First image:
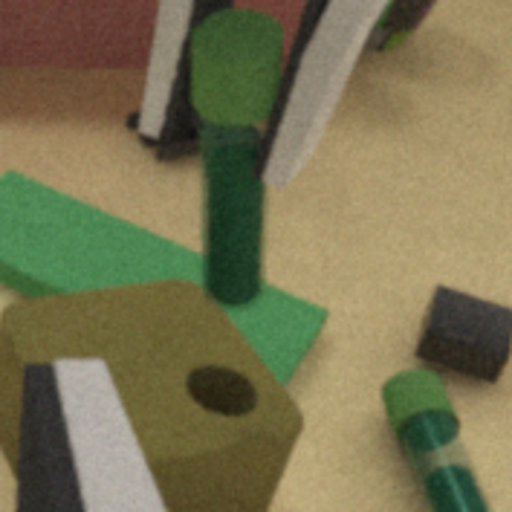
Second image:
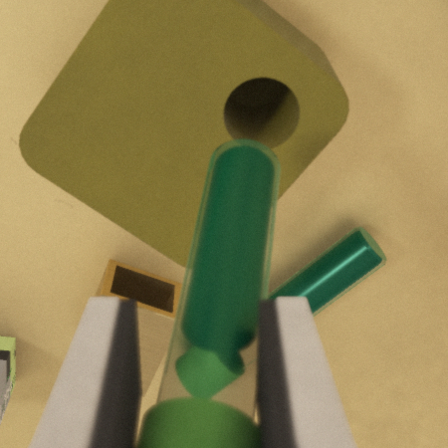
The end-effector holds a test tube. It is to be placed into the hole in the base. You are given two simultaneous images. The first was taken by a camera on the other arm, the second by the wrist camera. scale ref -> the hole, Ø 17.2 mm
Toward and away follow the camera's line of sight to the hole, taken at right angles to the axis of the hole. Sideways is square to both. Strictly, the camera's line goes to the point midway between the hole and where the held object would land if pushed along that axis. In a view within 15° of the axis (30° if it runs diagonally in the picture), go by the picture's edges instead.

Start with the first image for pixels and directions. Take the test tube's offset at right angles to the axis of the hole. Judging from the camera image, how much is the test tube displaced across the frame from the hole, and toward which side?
4.7 mm toward the left

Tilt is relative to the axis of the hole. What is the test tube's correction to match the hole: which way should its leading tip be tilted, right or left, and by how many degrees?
Left, 11 degrees

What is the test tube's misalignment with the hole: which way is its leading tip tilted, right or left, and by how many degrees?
Right, 11 degrees

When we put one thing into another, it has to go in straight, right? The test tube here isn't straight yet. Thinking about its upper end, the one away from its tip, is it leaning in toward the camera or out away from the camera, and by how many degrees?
In toward the camera, 15 degrees.

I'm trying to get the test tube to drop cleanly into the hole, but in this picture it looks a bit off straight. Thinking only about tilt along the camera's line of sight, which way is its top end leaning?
Toward the camera

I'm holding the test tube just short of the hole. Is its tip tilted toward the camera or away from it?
Away from the camera.

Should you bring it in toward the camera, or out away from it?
In toward the camera

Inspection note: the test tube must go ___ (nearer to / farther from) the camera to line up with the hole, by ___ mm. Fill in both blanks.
Nearer to, 0.7 mm
